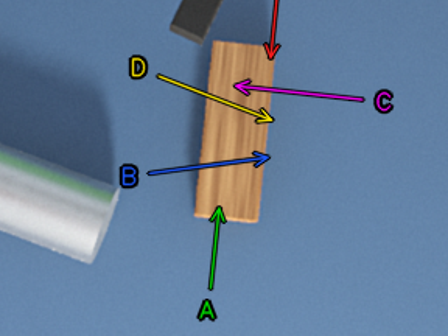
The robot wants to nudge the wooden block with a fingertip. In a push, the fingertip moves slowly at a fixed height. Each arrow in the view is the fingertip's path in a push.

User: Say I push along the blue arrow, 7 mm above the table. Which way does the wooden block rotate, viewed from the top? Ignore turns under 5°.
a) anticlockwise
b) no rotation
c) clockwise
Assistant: a
